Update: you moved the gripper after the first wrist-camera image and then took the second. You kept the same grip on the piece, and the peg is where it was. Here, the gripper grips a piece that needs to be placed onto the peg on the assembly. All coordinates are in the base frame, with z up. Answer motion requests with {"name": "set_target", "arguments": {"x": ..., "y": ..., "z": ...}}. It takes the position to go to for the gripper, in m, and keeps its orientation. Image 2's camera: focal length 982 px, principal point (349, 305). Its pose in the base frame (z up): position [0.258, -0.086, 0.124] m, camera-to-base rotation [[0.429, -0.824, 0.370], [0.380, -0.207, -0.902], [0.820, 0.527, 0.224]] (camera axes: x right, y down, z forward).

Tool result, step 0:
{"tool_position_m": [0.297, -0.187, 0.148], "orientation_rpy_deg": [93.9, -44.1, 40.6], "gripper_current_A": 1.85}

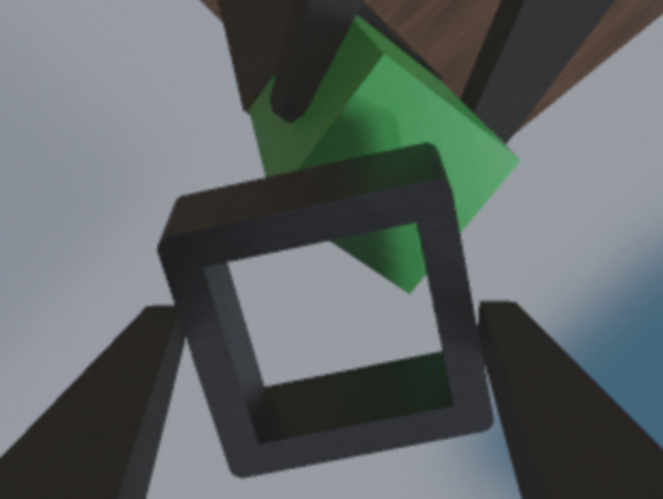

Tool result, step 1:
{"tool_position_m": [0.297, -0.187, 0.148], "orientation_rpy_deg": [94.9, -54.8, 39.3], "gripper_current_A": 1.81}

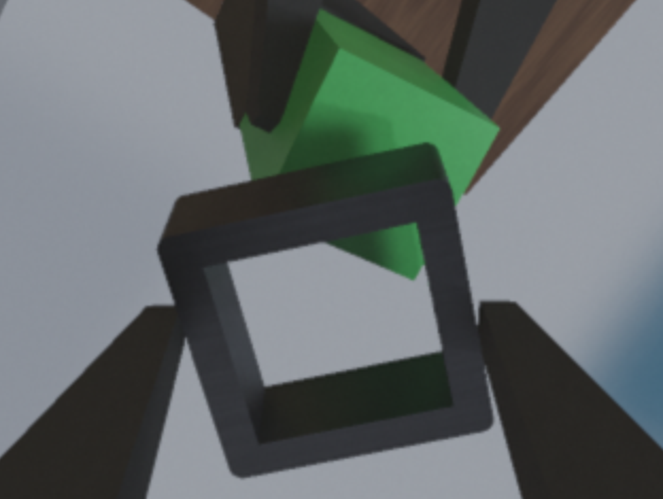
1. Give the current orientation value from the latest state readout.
[94.9, -54.8, 39.3]
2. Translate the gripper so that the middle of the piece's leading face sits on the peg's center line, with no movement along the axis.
{"name": "set_target", "arguments": {"x": 0.308, "y": -0.178, "z": 0.146}}
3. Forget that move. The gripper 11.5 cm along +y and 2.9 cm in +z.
{"name": "set_target", "arguments": {"x": 0.297, "y": -0.072, "z": 0.177}}
